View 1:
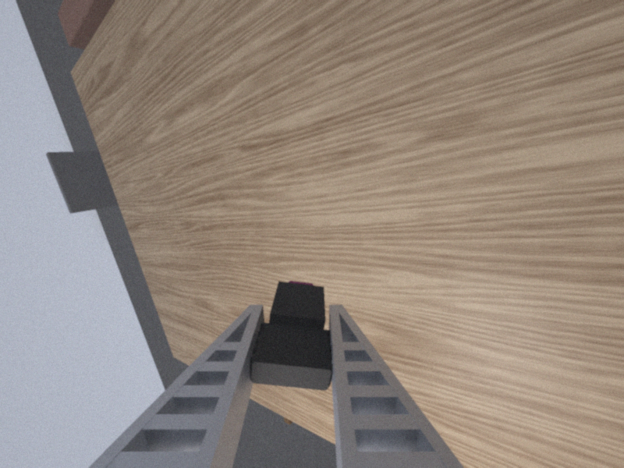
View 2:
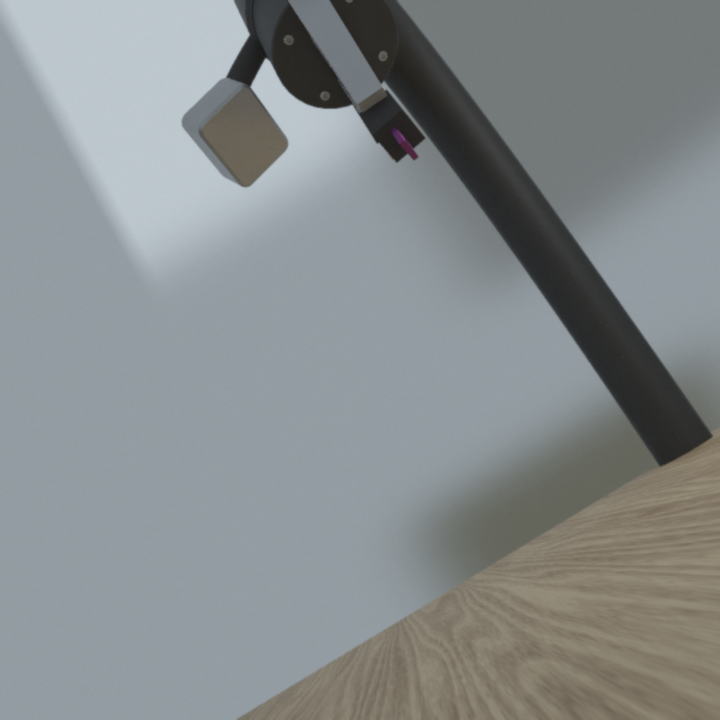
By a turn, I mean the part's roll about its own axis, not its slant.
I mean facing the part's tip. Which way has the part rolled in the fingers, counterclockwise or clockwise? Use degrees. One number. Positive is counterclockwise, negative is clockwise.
8
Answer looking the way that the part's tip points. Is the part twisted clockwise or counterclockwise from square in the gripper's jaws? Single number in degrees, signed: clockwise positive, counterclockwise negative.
8
